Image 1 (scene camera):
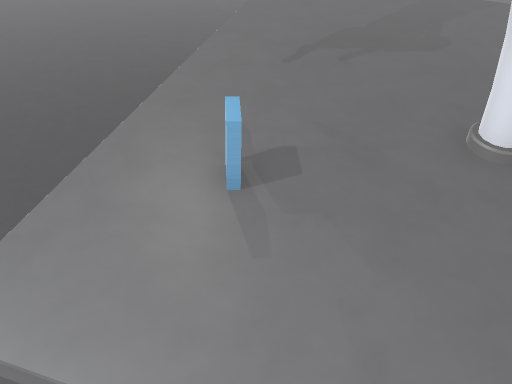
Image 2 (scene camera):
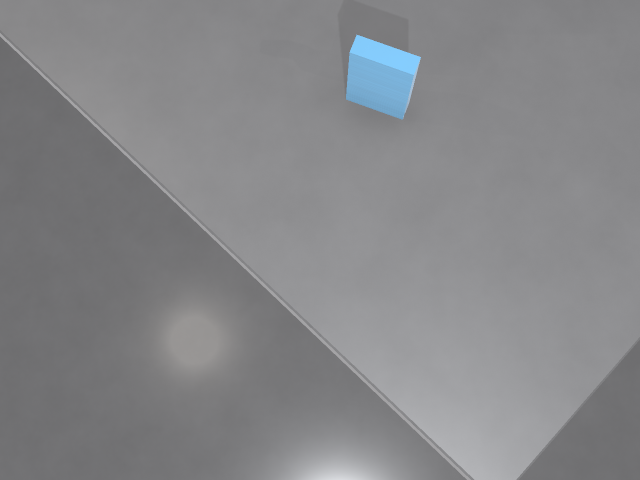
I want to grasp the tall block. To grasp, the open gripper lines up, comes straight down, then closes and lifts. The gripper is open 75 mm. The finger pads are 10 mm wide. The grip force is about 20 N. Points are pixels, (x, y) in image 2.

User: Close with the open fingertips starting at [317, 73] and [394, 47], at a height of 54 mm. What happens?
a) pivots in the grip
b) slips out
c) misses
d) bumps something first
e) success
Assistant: b
